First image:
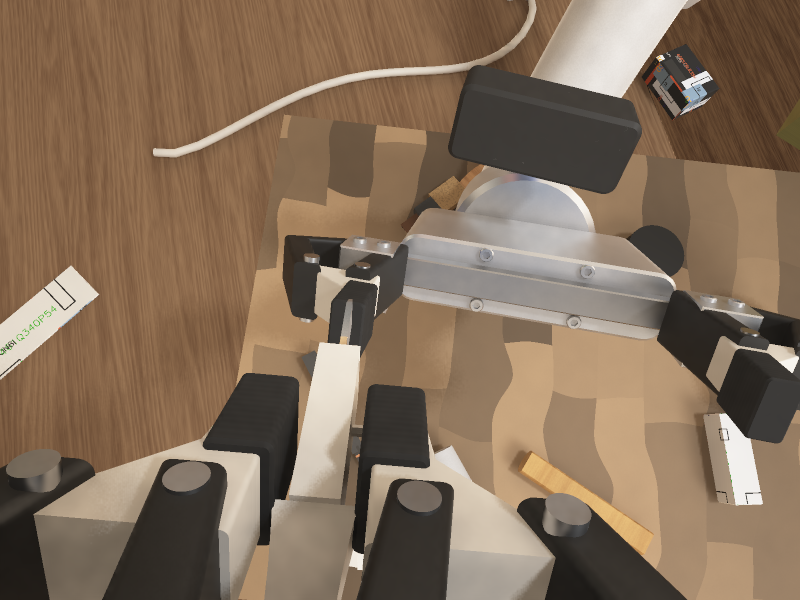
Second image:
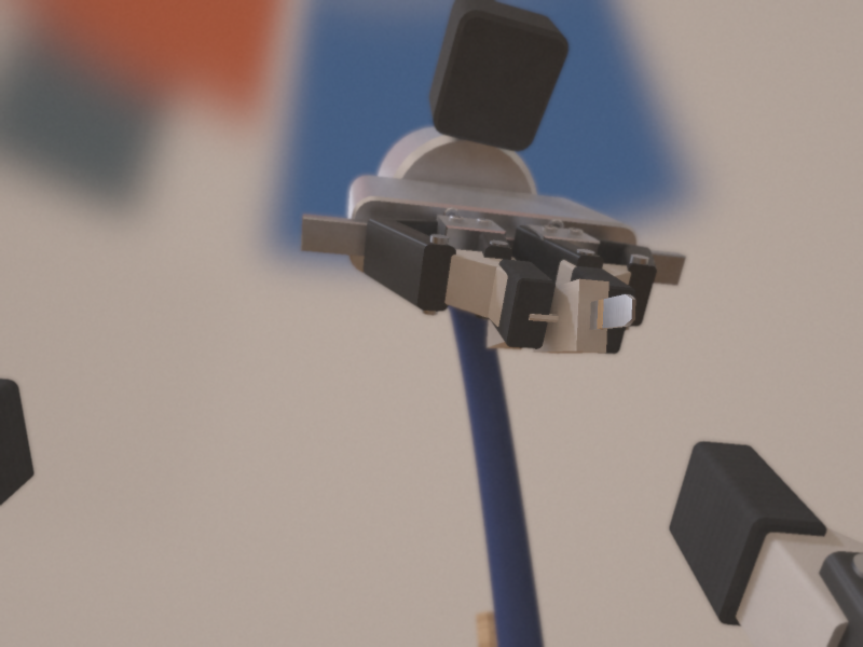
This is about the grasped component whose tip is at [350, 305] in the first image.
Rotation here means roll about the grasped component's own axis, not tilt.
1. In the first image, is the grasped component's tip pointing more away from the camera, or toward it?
away
